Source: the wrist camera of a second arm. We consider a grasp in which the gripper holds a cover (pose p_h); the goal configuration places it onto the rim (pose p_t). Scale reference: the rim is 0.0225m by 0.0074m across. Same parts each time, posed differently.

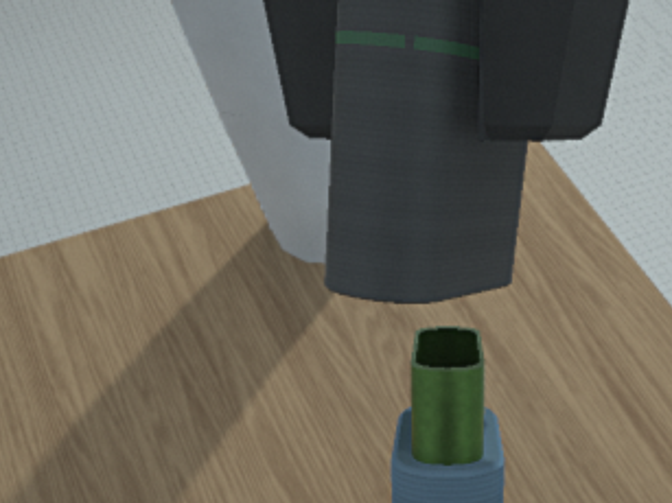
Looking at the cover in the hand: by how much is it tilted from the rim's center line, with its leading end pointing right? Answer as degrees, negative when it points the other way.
-6
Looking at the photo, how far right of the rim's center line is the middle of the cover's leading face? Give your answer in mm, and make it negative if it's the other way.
-2.5
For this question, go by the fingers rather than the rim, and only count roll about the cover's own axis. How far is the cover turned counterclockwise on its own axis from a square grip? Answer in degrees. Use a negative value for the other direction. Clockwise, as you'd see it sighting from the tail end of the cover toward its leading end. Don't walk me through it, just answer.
0
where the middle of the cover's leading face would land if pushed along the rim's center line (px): (424, 339)

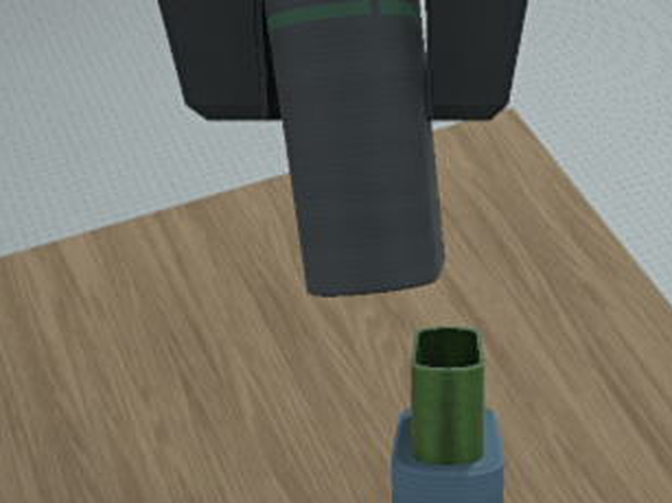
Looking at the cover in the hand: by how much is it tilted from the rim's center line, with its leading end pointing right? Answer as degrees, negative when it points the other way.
6
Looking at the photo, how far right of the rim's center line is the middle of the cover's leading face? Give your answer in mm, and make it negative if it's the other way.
-6.7
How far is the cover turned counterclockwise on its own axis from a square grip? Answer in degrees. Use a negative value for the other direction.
-2
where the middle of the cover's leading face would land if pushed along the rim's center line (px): (383, 351)

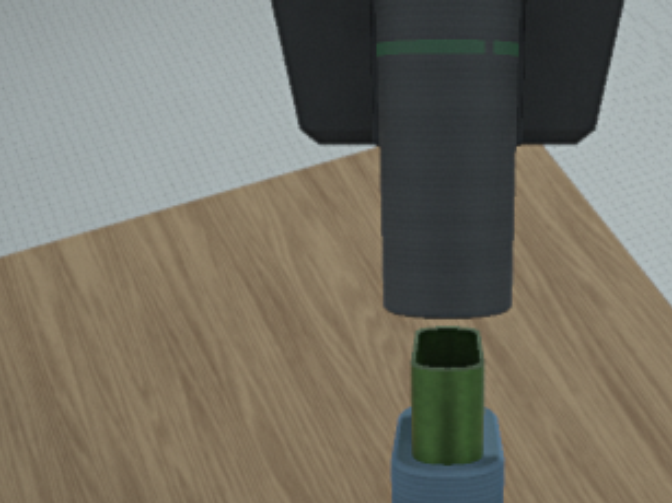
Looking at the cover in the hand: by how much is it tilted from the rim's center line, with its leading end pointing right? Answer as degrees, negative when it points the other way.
0
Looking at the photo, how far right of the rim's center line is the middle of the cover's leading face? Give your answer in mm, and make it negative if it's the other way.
0.0
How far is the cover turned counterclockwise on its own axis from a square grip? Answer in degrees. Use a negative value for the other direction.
0
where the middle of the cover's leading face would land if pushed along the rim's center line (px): (447, 346)

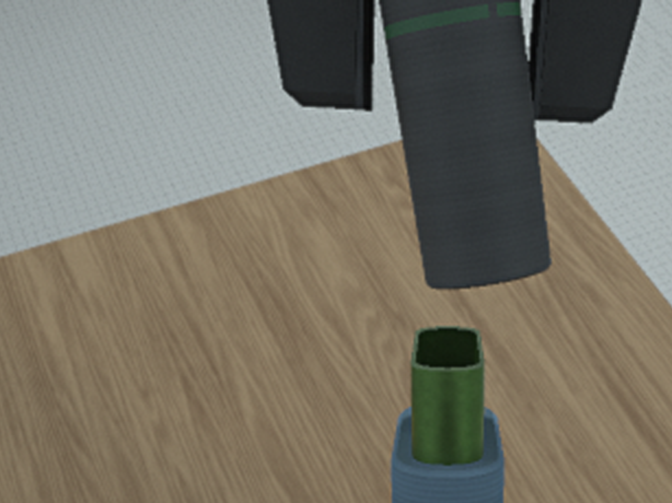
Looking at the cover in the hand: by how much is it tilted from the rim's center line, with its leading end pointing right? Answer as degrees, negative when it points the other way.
9
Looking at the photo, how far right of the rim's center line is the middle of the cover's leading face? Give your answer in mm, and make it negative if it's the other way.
4.0
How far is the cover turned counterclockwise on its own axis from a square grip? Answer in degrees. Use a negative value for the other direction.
0
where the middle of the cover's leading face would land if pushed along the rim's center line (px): (485, 341)

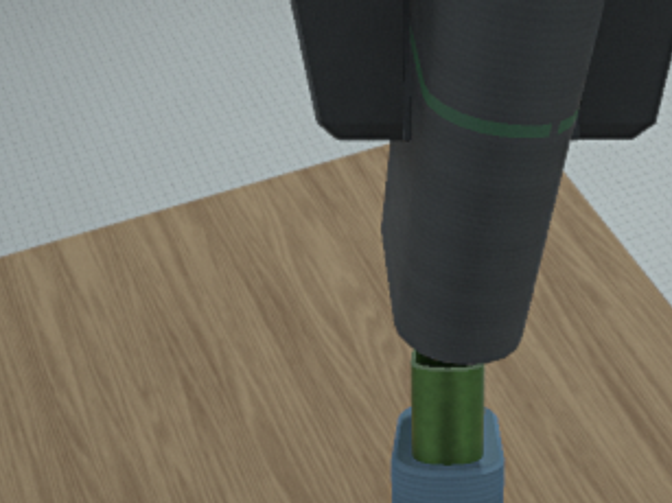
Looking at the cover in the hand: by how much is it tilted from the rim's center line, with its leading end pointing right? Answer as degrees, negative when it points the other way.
-8
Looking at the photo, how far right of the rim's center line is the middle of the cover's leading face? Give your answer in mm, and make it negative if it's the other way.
0.0
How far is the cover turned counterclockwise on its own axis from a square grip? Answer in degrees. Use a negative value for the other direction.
-1
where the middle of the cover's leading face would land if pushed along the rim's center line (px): (447, 351)

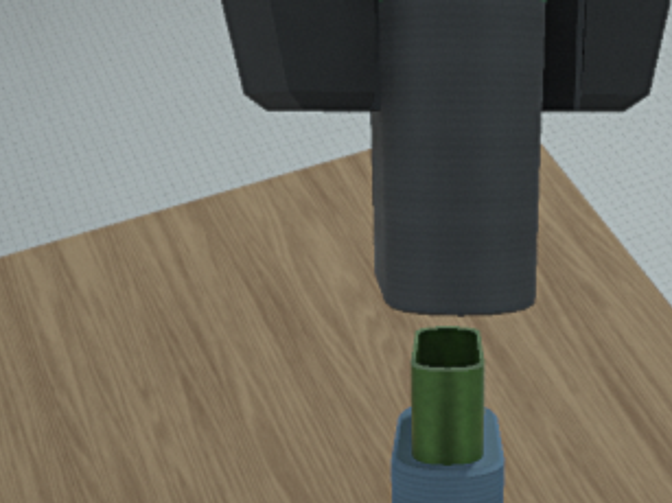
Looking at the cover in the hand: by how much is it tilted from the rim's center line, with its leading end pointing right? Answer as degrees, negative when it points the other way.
0
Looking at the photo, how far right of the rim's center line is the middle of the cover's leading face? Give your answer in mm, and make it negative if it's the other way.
0.1
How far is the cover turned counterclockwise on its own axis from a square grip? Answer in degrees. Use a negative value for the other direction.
-18
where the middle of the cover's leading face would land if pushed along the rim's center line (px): (448, 378)

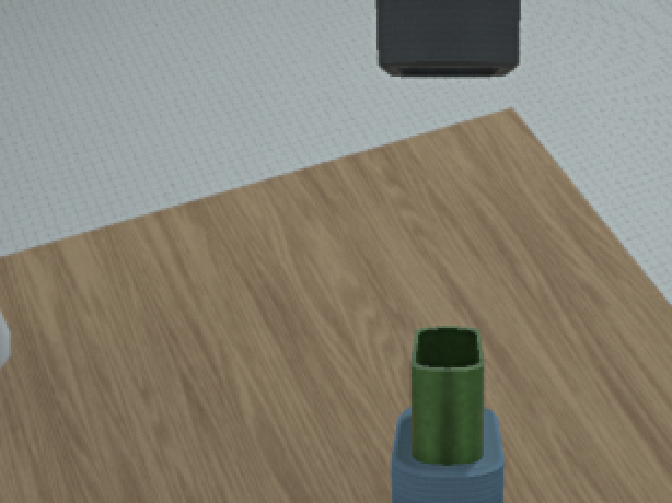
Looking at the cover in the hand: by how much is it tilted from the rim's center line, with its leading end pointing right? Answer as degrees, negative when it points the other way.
0
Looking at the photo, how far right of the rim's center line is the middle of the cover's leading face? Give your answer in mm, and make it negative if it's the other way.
0.1
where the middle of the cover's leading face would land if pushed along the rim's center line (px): (448, 347)

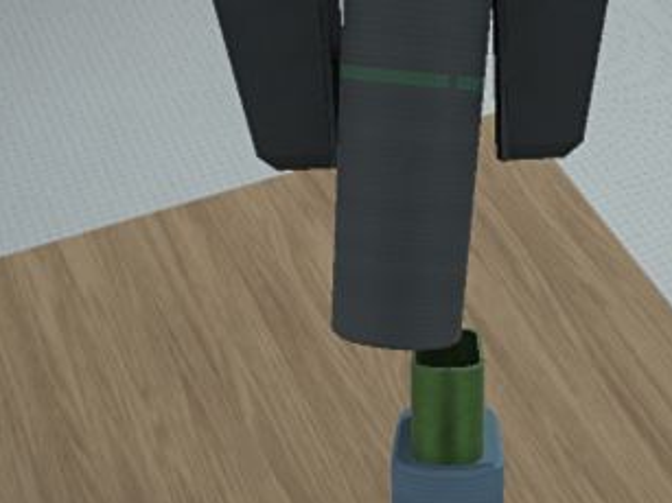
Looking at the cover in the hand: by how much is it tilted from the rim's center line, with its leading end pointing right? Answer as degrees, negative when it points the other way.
-5
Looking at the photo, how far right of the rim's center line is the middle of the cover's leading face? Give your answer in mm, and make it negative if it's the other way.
-5.0
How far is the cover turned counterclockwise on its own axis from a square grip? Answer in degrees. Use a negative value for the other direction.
0
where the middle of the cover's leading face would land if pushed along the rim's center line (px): (400, 350)
